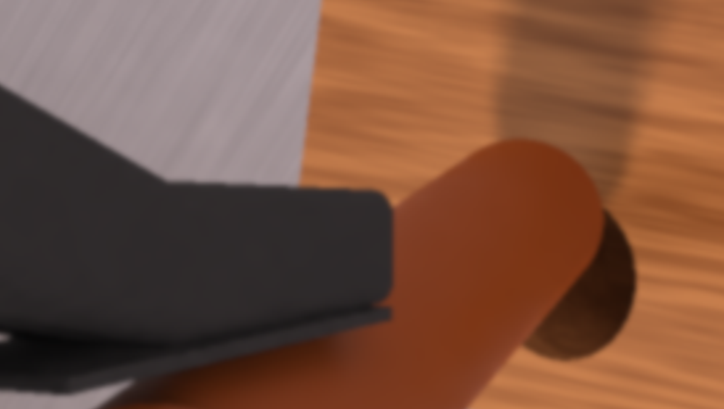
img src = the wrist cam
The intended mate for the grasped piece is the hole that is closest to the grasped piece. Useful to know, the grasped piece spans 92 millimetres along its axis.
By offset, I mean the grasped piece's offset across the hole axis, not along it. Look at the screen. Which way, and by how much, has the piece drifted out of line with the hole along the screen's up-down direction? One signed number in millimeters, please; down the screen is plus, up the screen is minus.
-7 mm
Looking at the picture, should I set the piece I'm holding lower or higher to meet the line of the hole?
lower
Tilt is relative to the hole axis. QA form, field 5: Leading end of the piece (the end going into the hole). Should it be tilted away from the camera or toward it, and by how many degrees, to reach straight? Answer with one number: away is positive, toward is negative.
-19.1°
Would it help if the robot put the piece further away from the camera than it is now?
Yes
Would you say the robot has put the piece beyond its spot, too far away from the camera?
No
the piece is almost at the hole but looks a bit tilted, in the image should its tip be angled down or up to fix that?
its tip should be angled down.
